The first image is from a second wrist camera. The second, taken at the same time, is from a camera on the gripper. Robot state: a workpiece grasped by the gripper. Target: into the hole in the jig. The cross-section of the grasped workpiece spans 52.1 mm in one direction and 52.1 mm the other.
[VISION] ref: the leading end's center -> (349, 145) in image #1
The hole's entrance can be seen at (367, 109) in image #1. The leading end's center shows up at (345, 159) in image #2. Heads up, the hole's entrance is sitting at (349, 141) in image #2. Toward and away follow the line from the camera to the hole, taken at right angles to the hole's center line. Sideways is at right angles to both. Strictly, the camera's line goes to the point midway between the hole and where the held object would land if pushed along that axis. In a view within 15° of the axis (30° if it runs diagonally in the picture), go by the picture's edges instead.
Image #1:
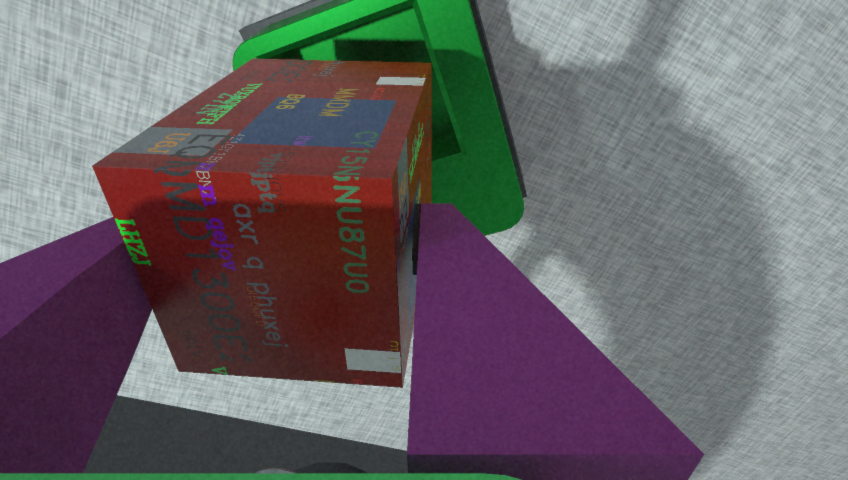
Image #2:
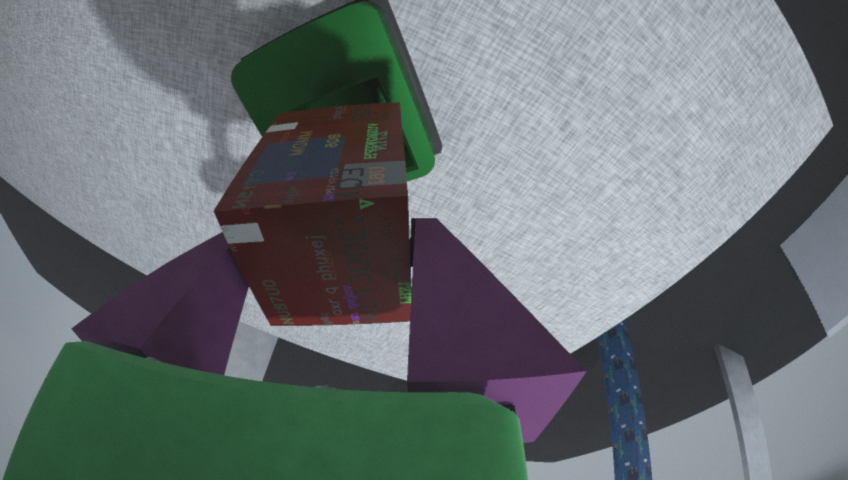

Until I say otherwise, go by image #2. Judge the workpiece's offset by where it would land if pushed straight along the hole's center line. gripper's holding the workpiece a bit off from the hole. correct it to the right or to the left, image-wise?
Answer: to the left

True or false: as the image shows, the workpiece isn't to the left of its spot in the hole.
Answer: True

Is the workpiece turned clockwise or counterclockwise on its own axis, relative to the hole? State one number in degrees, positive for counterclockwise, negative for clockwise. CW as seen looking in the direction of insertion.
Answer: -18.8

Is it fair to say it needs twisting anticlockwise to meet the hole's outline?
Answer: Yes

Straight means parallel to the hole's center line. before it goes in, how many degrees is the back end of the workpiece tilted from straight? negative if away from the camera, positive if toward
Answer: +1.8°

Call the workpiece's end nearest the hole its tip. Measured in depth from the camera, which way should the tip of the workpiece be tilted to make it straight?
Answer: Toward the camera

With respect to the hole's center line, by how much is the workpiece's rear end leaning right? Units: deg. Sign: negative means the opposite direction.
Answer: 3.1

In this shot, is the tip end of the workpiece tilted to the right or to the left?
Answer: It's tilted to the left.

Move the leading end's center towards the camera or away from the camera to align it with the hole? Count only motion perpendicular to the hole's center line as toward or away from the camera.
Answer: away

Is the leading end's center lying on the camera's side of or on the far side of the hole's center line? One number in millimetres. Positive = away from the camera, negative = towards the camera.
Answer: -4

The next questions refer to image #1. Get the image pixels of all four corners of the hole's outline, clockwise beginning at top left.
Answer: (263, 60), (412, 5), (461, 154), (331, 193)

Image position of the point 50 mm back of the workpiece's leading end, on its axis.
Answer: (300, 232)

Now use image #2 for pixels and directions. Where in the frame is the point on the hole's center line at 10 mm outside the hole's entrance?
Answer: (346, 150)

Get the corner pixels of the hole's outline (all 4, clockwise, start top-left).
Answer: (283, 117), (376, 77), (414, 167), (328, 195)

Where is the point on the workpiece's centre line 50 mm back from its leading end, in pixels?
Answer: (330, 229)

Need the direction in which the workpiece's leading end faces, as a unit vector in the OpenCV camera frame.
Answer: [-0.09, -0.66, 0.74]

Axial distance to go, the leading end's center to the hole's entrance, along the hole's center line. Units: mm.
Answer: 25 mm

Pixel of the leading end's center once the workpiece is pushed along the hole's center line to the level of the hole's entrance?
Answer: (353, 136)

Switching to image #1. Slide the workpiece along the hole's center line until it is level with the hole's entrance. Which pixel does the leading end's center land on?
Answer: (360, 117)

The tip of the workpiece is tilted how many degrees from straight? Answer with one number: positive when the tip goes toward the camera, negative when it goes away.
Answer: +1.8°

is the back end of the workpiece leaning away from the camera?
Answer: yes
